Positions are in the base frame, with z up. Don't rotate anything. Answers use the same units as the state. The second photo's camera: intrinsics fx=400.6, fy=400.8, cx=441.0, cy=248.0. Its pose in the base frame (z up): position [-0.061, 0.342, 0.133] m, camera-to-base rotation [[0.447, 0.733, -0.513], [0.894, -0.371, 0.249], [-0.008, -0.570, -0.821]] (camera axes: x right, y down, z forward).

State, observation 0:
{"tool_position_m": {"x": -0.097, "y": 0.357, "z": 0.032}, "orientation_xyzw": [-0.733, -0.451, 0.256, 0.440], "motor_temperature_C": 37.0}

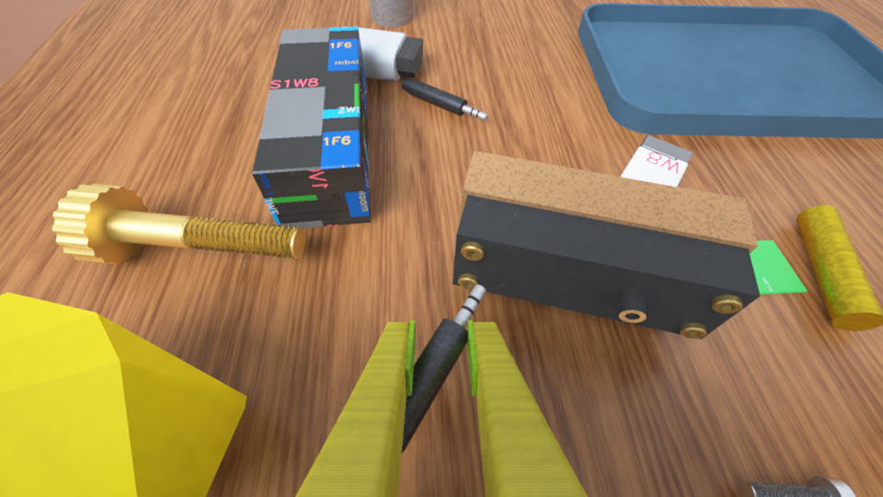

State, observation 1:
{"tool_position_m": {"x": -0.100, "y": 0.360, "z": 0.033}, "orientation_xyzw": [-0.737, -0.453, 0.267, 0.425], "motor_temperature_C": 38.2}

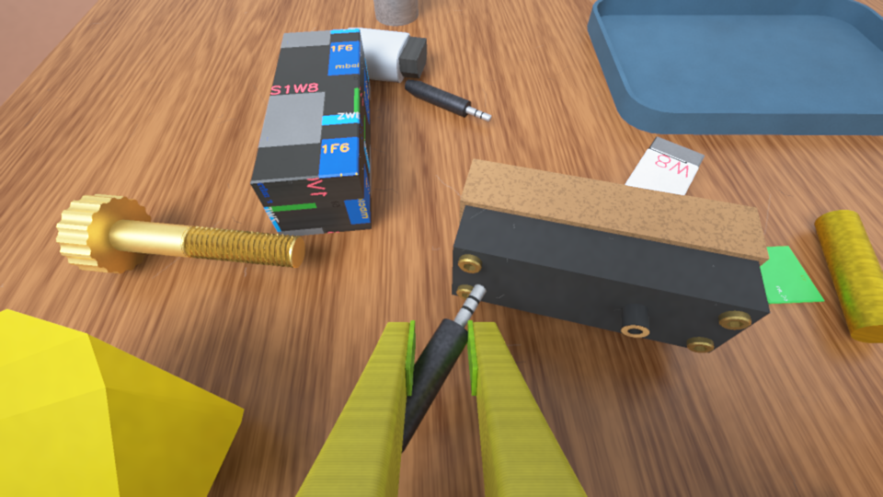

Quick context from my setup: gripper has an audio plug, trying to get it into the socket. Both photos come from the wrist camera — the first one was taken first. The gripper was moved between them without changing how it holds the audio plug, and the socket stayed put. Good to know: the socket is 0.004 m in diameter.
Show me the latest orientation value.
[-0.737, -0.453, 0.267, 0.425]
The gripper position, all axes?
{"x": -0.100, "y": 0.360, "z": 0.033}
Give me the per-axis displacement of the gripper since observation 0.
{"x": -0.003, "y": 0.003, "z": 0.001}
